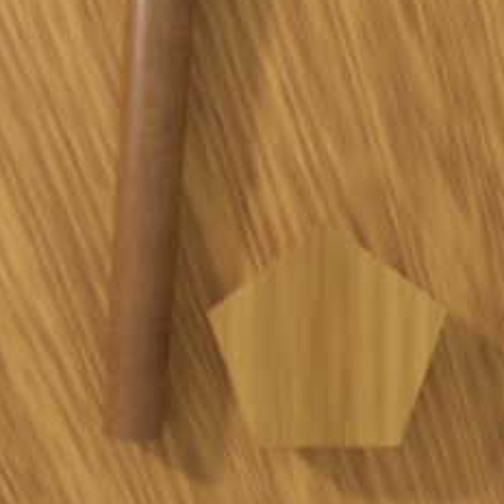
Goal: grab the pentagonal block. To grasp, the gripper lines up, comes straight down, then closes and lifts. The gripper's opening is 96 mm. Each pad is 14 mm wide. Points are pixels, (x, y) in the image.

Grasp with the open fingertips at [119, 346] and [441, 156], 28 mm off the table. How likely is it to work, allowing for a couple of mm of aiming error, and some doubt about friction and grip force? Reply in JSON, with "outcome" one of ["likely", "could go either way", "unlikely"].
{"outcome": "unlikely"}
